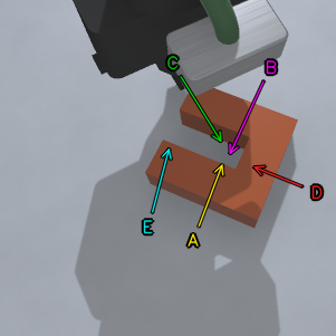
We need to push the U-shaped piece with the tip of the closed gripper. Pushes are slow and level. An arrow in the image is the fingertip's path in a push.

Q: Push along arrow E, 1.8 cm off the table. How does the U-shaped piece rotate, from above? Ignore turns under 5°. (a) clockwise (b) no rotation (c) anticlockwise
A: a
